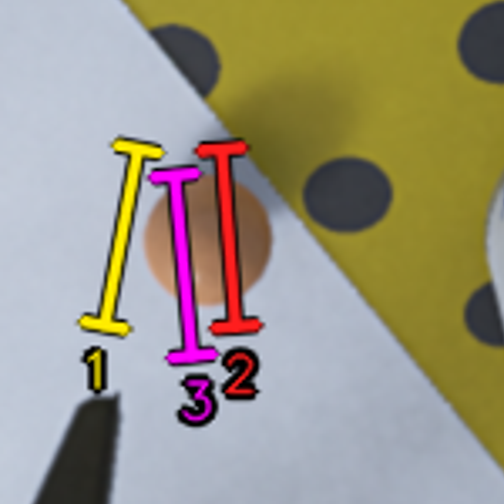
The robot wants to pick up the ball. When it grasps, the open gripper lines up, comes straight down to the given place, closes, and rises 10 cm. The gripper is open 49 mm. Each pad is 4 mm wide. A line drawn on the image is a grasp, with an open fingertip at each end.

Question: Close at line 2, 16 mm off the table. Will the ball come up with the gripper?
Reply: Yes
